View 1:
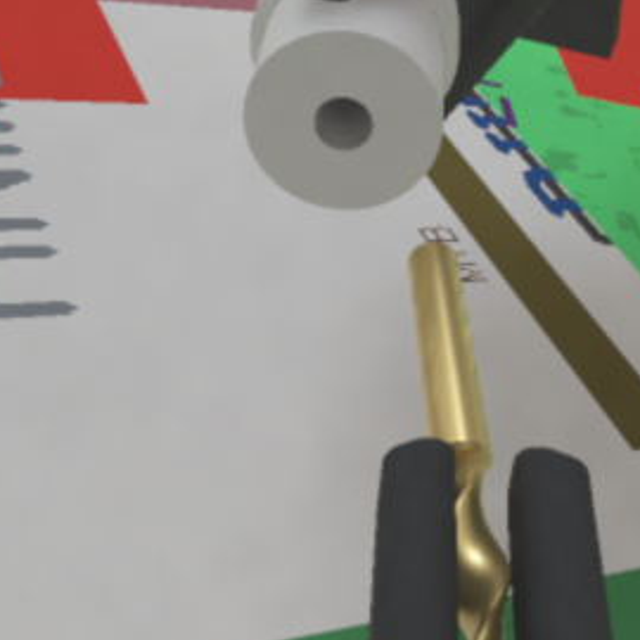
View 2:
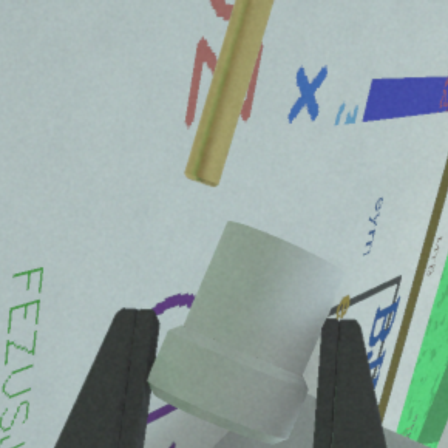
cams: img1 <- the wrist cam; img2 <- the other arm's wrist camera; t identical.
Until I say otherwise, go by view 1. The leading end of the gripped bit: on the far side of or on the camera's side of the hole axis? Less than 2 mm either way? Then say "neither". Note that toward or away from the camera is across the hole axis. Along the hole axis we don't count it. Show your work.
View 1: leading end at (432, 258), hole at (343, 124)
View 2: leading end at (200, 182), hole at (287, 248)
Let g be the gap along the axis, d the offset away from view 1's camera, and s the offset to the right in view 1
s ≈ 8.4 mm
In view 1 it looks 10.3 mm out along the axis: 0.45 g + 0.89 d - 0.08 s = 10.3
In view 2 it looks 3.0 mm out along the axis: 1.0 g - 0.02 d + 0.09 s = 3.0
Solving: g = 2.5 mm, d = 11.1 mm
=> far side
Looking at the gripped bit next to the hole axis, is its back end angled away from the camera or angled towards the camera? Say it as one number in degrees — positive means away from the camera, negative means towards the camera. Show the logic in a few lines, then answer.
If it were straight, the gripped bit would be seen about 33° from end-on
It's seen about 38° from end-on
Its back end leans 38 - 33 = 5° away from the camera, so its leading end points towards the camera
=> 5
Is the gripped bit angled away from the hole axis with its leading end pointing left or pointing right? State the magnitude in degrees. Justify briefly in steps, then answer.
Leading end at (432, 258)
30 mm back along its center line: (471, 528)
If it were straight, that would be at (429, 503)
The difference has a component of 45.7 px right
At about 14.89 px/mm, that's 45.7 / 14.89 = 3.1 mm
Its back end leans asin(3.1 / 30) = 6° that way, so its leading end points left
=> left, 6°
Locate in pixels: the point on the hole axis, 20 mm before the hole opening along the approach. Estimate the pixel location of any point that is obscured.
(323, 253)
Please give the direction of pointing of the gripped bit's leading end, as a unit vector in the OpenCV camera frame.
[-0.12, -0.61, 0.78]
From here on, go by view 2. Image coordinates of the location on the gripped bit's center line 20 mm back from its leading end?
(248, 21)
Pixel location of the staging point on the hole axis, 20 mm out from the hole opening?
(347, 106)
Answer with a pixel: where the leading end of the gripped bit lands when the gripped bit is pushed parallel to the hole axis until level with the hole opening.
(192, 201)
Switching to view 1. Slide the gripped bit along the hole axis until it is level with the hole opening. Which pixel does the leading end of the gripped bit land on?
(432, 243)
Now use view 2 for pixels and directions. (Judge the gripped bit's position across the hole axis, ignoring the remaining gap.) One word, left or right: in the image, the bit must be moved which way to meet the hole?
right
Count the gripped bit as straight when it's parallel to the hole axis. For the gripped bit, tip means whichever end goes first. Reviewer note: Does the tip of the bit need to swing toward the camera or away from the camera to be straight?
The tip needs to swing 4° toward the camera.
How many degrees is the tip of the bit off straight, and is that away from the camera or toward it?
4°, away from the camera
